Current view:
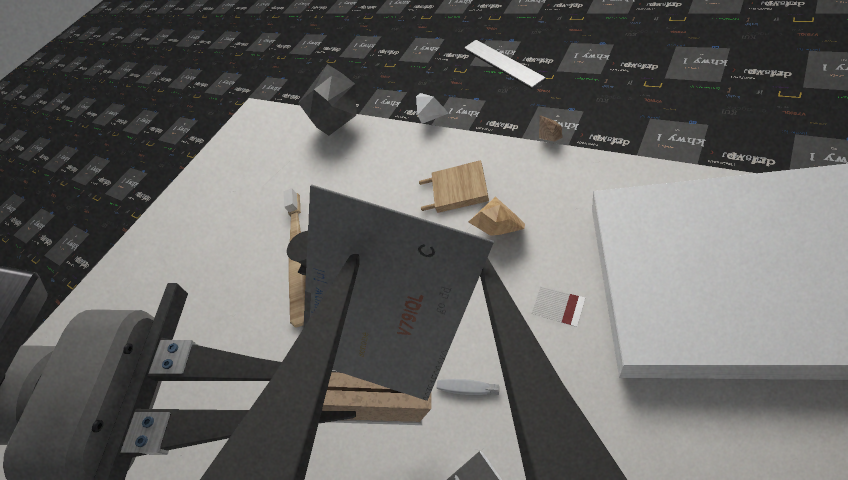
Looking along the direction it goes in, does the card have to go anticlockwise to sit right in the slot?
Yes
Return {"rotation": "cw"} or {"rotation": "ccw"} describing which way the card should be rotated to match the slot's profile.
{"rotation": "ccw"}
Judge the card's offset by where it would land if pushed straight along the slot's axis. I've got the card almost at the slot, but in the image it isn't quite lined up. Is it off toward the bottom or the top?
bottom
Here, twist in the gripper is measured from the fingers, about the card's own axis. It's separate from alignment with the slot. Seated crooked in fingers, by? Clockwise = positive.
+13°
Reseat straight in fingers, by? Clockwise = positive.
-13°
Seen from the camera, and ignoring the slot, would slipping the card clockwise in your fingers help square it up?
No
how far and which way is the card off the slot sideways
1 mm right
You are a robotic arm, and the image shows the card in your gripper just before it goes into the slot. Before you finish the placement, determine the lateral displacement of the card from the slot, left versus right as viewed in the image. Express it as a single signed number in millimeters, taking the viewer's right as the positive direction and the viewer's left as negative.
+1 mm
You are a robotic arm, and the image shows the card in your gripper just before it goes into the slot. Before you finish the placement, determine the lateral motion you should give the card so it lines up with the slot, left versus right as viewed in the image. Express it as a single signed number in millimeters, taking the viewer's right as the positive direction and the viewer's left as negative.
-1 mm
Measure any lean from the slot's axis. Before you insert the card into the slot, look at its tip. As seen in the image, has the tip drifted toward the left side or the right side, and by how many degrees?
The left side, 4 degrees
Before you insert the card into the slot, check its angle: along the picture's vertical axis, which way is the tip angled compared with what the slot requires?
Down
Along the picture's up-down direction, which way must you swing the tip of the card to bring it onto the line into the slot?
Upward
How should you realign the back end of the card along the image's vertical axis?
Tilt it down
